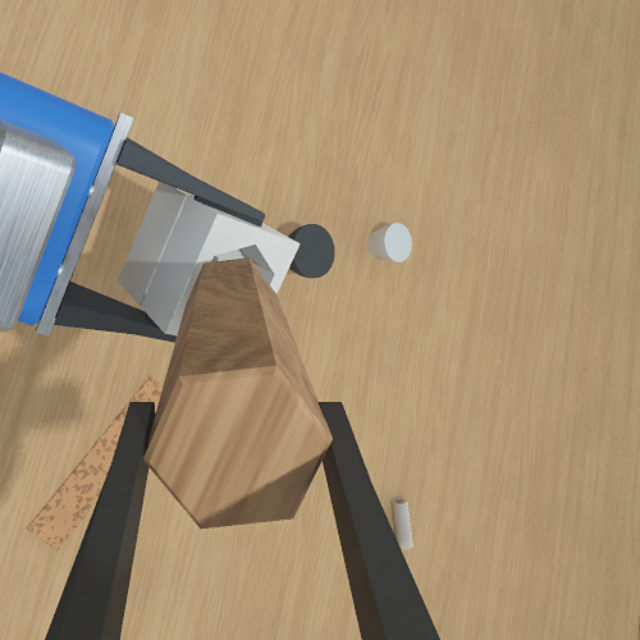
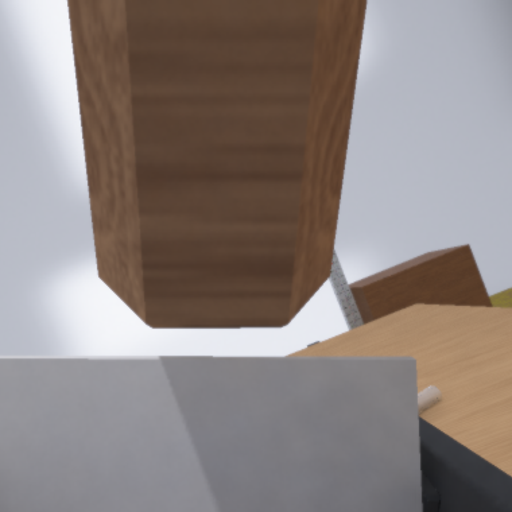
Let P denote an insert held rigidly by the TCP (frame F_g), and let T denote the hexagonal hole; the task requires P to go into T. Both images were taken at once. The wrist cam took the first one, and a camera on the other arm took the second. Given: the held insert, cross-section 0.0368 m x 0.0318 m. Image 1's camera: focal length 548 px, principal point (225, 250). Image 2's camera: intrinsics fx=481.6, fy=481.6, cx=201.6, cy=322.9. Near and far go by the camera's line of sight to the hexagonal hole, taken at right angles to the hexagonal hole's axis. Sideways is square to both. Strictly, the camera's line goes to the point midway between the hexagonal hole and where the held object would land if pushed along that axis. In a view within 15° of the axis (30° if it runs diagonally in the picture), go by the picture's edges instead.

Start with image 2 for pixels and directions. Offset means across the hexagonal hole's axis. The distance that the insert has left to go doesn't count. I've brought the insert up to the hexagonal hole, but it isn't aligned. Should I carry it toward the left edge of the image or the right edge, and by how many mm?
The left edge, 1.9 mm
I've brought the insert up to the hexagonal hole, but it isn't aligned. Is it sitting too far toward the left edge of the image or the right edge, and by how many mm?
The right edge, 1.9 mm
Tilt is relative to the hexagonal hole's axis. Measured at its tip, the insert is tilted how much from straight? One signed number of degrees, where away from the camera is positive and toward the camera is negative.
+34°
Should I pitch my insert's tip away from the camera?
No.
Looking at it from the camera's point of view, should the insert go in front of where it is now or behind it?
behind
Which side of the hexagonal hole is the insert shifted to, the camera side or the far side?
The camera side, 10.3 mm.
